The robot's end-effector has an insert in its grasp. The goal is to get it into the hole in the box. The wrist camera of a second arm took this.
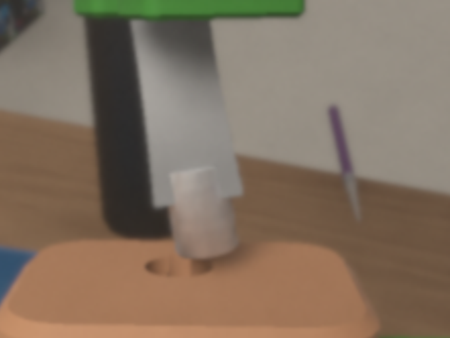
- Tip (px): (207, 249)
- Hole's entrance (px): (178, 266)

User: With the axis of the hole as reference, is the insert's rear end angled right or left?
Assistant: Left

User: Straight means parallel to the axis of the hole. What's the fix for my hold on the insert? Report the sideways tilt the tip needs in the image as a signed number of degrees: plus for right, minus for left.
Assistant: -9°

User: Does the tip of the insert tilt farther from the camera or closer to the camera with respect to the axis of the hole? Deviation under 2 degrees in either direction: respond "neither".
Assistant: neither
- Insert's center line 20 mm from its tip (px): (175, 43)
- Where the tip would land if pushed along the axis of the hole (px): (207, 267)
